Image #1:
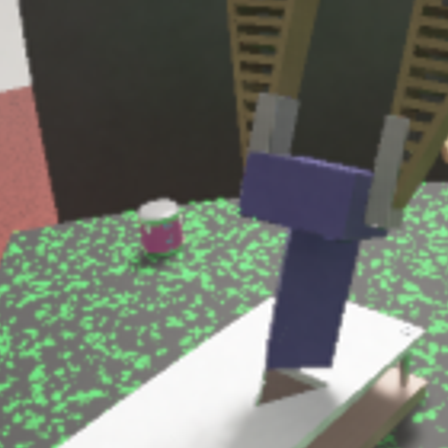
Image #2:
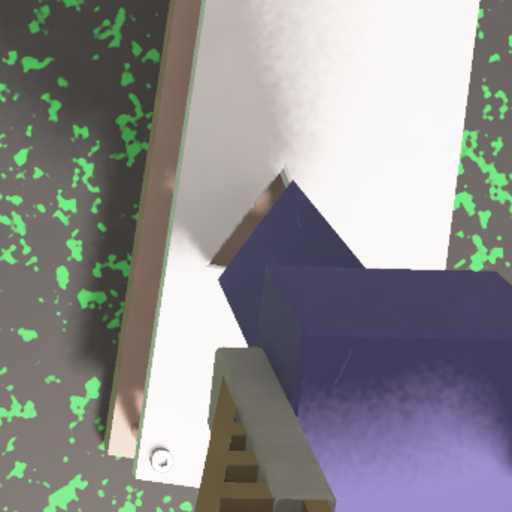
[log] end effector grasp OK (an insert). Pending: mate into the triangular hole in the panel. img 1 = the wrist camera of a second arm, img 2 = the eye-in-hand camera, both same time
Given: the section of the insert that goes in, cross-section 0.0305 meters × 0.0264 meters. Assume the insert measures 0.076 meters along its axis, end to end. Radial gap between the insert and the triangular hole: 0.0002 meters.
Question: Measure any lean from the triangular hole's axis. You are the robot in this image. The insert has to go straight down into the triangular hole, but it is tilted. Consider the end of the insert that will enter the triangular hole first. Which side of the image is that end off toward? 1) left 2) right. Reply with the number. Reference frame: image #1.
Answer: 1
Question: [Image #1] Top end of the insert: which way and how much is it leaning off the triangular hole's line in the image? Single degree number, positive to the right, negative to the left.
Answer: 14°
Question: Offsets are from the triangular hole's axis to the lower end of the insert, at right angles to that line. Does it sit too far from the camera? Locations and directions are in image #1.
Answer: Yes.
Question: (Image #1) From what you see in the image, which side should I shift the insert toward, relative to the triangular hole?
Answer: The left
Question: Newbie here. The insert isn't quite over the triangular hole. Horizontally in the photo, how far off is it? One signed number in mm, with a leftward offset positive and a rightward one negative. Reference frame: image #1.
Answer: -1.6 mm
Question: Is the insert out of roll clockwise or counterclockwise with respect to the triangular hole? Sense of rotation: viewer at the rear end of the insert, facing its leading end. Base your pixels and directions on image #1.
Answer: Counterclockwise
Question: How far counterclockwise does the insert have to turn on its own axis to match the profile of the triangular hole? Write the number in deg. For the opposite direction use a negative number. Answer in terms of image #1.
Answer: -8
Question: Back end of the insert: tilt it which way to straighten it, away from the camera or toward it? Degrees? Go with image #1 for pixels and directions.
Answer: Toward the camera, 17°
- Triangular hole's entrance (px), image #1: (284, 381)
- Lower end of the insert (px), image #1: (287, 361)
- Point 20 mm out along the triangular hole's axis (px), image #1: (281, 338)
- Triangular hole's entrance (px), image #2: (274, 238)
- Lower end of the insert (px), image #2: (283, 247)
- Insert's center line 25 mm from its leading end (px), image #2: (316, 296)
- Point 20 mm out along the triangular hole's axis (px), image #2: (304, 242)
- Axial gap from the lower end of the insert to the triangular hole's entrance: 8.7 mm
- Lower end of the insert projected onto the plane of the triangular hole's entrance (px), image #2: (271, 245)
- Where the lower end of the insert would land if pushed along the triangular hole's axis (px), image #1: (288, 379)
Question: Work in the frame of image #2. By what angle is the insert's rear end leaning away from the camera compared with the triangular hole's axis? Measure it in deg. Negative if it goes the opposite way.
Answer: 0
